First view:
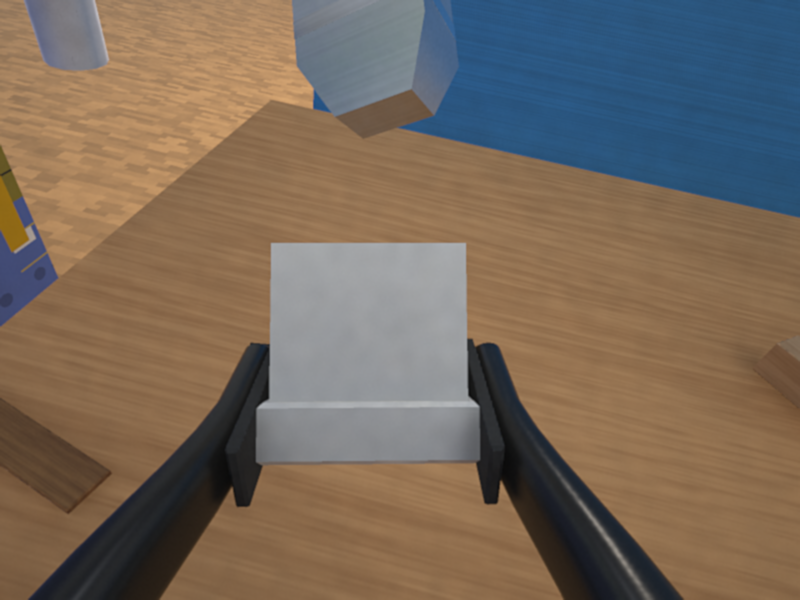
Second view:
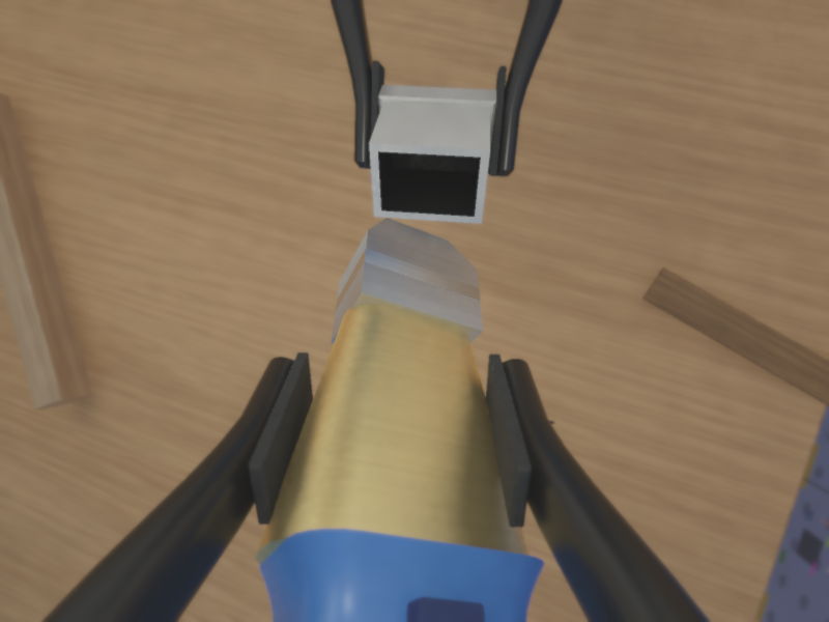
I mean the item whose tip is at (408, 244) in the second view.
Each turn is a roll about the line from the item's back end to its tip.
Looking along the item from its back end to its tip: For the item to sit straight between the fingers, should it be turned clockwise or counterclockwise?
Counterclockwise
